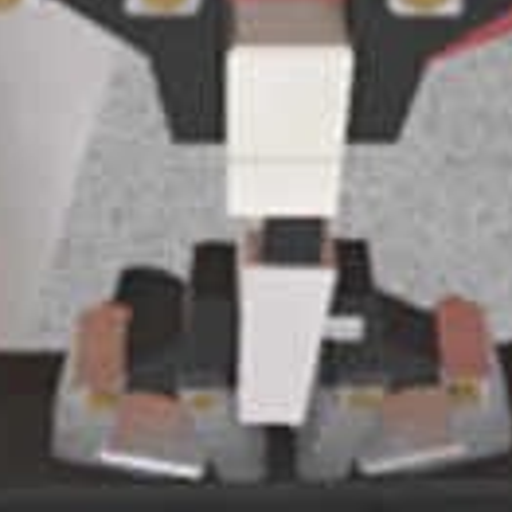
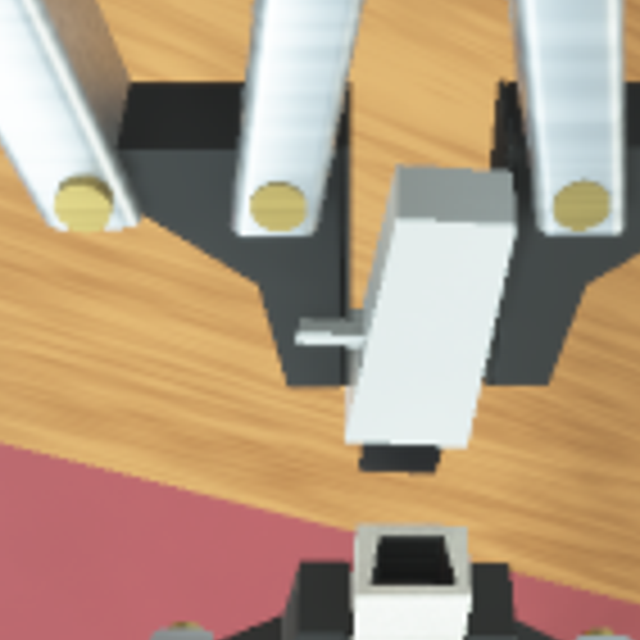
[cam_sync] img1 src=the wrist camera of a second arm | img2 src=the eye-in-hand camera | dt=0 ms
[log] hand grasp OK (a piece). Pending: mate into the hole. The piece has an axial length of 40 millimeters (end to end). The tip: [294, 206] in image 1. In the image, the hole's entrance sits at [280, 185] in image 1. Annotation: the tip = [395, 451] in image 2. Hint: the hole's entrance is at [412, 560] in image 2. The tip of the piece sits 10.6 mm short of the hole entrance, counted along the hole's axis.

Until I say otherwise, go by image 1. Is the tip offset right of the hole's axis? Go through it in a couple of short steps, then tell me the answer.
Tip at [294, 206], hole at [280, 185]
Gap along the axis ≈ 10.6 mm
Pushed straight in, it lands at [298, 146]
Its miss has a component of 15.1 px right
Scale that way ≈ 8.6 px/mm
Offset = 15.1 / 8.6 = 1.8 mm
Answer: Yes

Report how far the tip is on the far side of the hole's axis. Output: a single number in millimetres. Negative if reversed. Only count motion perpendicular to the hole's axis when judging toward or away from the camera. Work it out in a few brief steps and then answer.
Image 1: tip at [294, 206], hole at [280, 185]
Image 2: tip at [395, 451], hole at [412, 560]
Let g be the gap along the axis, d the offset away from image 1's camera, and s the offset to the right in image 1
s ≈ 1.8 mm
In image 1 it looks 2.5 mm out along the axis: 0.68 g - 0.74 d + 0.01 s = 2.5
In image 2 it looks 10.6 mm out along the axis: 0.54 g + 0.82 d - 0.19 s = 10.6
Solving: g = 10.6 mm, d = 6.4 mm
Answer: 6.4

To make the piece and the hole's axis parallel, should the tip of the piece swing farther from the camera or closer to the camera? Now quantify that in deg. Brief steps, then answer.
Tip at [294, 206]
30 mm back along its center line: [275, 364]
If it were straight, that would be at [285, 343]
The difference has a component of 22.9 px closer to the camera
At about 5.84 px/mm, that's 22.9 / 5.84 = 3.9 mm
Its rear end leans asin(3.9 / 30) = 7° that way, so its tip points farther from the camera
Answer: 7° closer

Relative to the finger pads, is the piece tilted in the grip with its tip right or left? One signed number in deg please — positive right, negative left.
5
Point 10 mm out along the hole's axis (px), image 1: [277, 241]
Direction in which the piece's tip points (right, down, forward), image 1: [0.05, -0.77, -0.64]
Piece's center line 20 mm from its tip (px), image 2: [421, 340]
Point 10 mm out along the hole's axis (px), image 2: [419, 506]
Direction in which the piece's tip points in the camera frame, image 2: [-0.08, 0.52, 0.85]
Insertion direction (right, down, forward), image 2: [-0.03, 0.62, 0.78]
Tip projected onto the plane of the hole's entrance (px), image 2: [390, 510]
